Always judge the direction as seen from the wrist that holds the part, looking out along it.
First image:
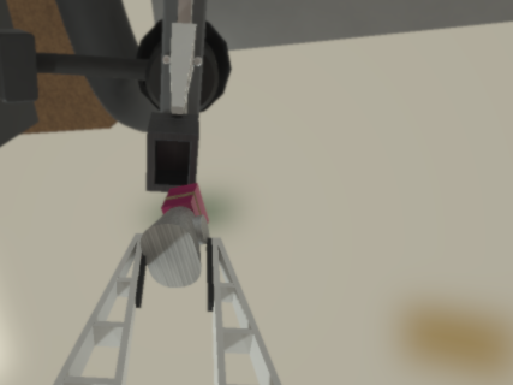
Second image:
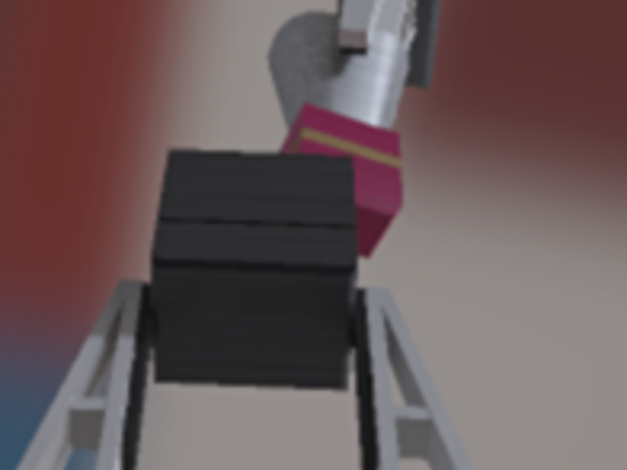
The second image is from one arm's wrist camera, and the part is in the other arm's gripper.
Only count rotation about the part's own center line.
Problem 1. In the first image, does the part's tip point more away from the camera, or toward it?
Away
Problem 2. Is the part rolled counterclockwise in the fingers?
Yes
